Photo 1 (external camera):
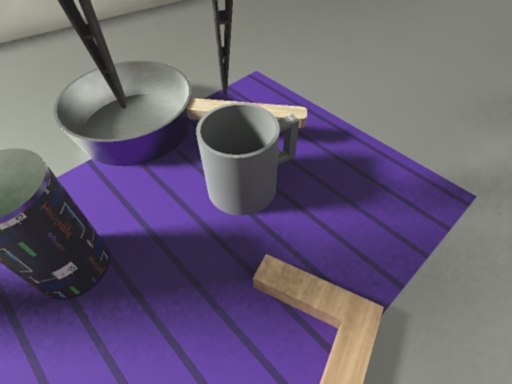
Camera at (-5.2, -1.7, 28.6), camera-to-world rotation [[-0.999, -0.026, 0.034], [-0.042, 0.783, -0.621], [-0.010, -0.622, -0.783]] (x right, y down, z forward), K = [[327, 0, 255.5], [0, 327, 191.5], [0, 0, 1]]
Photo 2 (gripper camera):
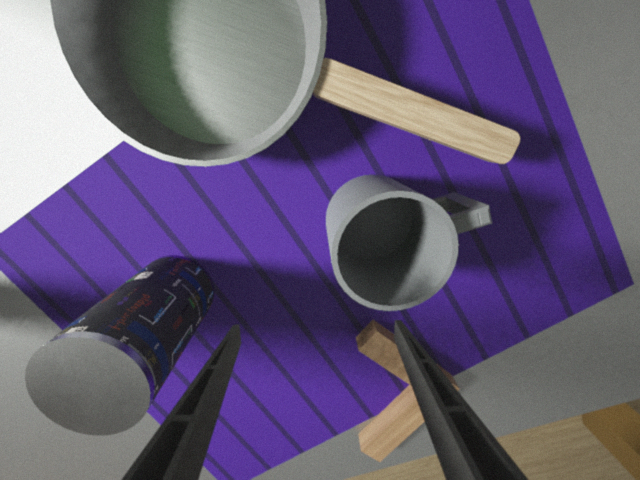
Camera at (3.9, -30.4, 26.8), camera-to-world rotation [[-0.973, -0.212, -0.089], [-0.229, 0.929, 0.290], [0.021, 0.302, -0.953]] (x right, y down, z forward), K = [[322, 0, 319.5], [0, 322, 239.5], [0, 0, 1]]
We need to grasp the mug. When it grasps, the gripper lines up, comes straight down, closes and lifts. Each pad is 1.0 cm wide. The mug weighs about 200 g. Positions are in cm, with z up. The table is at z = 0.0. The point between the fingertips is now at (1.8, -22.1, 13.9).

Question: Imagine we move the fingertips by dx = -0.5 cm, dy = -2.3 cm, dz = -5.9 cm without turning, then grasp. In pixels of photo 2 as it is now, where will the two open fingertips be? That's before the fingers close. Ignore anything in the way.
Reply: (275, 247) and (390, 244)

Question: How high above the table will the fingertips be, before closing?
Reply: 8.0 cm

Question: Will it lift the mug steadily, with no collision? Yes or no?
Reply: Yes

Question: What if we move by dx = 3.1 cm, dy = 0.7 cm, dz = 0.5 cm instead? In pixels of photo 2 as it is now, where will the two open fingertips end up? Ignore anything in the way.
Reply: (166, 340) and (326, 335)

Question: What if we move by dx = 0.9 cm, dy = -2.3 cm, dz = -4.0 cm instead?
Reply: (246, 254) and (374, 251)

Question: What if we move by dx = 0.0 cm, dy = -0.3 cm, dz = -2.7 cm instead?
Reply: (252, 301) and (384, 297)
